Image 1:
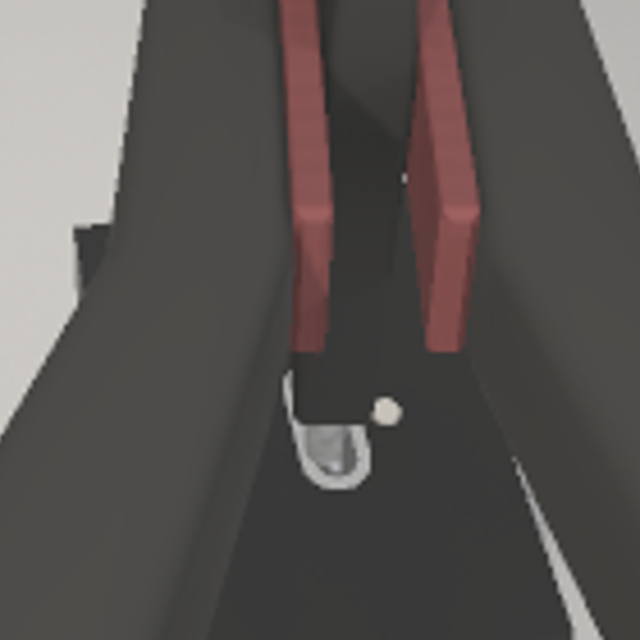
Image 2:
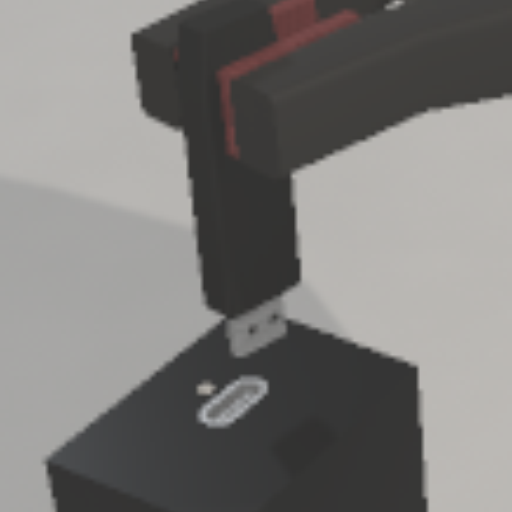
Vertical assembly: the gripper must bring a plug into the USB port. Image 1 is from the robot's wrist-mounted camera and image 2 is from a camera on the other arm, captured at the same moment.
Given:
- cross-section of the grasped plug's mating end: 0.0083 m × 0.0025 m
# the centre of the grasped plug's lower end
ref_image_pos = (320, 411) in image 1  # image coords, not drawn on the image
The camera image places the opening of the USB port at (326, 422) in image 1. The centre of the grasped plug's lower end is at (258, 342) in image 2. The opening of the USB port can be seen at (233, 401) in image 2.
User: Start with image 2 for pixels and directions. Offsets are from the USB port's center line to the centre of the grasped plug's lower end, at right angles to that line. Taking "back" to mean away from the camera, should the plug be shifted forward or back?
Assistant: forward

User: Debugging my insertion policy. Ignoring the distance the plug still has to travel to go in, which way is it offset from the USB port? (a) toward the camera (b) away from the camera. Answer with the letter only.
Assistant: b

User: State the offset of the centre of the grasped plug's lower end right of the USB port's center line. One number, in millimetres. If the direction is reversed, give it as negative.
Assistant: 4.0

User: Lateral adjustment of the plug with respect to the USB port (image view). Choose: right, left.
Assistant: Left

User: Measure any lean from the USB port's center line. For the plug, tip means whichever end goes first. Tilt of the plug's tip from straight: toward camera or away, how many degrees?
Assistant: Toward, 2.4°

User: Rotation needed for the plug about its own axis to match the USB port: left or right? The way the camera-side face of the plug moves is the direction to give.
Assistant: Right

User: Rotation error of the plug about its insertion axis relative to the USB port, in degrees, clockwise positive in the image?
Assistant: +9.7
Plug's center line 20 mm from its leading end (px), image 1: (341, 220)
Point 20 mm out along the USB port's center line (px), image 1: (338, 233)
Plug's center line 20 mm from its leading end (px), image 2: (244, 203)
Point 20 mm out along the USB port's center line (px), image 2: (215, 270)
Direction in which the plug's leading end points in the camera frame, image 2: [-0.05, 0.81, 0.59]
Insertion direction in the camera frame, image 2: [-0.04, 0.78, 0.62]
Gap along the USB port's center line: 7.2 mm
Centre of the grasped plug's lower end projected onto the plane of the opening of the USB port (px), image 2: (264, 388)
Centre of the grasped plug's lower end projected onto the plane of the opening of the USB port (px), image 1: (317, 476)
